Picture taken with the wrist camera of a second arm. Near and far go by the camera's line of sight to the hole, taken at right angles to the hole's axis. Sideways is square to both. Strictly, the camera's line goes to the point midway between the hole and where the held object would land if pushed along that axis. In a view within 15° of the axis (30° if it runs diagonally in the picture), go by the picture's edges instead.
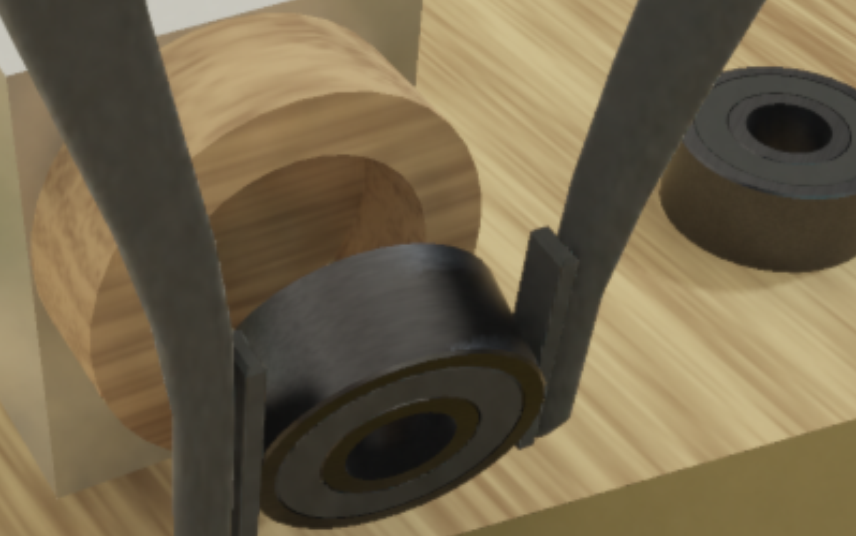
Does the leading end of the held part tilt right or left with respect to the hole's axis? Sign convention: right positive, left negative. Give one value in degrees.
13
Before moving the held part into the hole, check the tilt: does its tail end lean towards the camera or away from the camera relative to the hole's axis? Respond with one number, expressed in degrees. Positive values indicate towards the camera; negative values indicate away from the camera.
-8
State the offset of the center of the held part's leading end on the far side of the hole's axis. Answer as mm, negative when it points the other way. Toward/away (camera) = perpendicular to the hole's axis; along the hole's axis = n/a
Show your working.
Leading end at (354, 342), hole at (293, 287)
Gap along the axis ≈ 6.4 mm
Pushed straight in, it lands at (321, 301)
Its miss has a component of 28.3 px away from the camera
Scale that way ≈ 7.21 px/mm
Offset = 28.3 / 7.21 = 3.9 mm
Final answer: 3.9
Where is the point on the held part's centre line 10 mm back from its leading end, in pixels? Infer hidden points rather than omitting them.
(394, 433)
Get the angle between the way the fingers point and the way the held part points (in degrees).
100 degrees
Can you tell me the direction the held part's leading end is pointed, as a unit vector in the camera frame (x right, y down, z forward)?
[-0.34, -0.83, 0.44]
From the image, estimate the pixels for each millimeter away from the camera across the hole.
7.4
